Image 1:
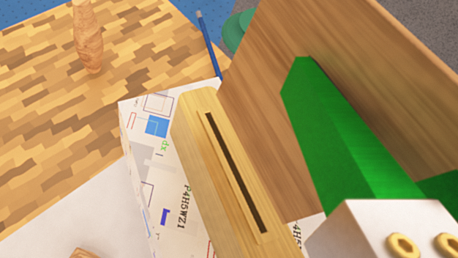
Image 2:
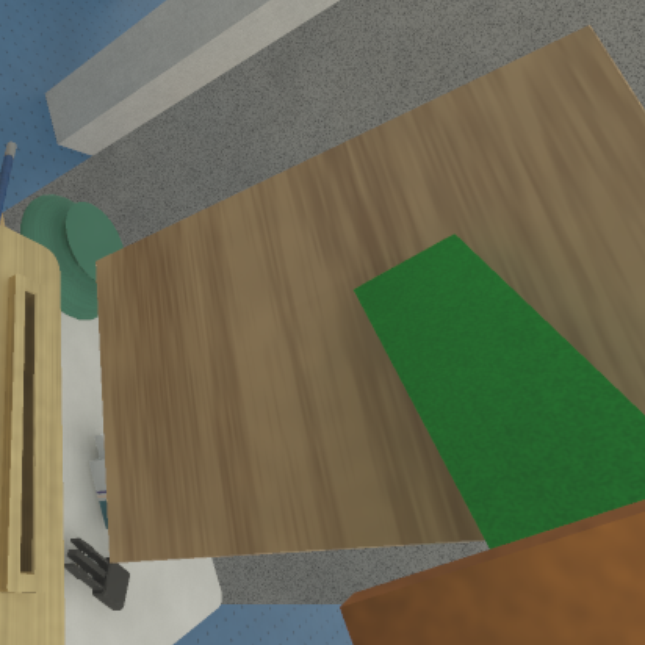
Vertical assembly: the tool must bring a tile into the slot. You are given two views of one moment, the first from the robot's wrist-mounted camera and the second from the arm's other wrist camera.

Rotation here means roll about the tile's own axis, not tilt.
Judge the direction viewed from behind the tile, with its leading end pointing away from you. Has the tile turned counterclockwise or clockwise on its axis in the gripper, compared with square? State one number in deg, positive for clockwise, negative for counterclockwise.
-16
